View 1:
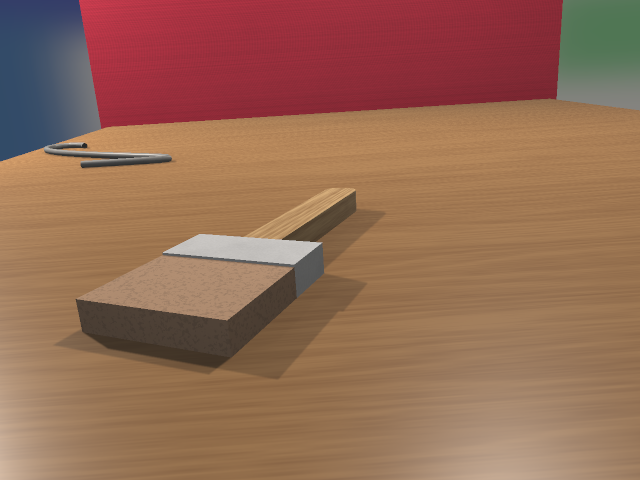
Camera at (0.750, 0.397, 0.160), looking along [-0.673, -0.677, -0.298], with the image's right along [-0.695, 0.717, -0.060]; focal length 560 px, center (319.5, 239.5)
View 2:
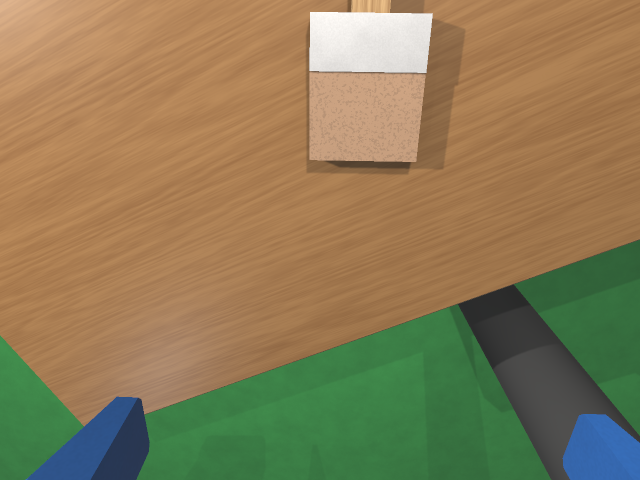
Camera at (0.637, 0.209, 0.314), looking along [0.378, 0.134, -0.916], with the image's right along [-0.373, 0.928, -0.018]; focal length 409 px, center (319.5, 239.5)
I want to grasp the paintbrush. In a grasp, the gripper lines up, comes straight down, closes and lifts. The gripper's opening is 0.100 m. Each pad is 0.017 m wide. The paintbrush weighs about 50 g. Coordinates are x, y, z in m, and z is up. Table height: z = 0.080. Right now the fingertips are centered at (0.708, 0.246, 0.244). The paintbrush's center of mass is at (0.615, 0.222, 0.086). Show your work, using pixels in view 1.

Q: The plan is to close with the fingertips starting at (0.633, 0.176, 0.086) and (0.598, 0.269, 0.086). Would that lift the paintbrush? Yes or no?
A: Open fingertips: (157, 248) and (368, 268)
Their height above the table: 0.006 m
Way in: clear.
The fingers overlap it by 0.007 m from their tips.
Width at the pads: 0.057 m
Once gripped, the pads press on it head-on.
Weight: about 50 g
Center of mass: (253, 257), 0.001 m horizontally from the middle of where it's gripped
The pads can hold that.
Answer: Yes
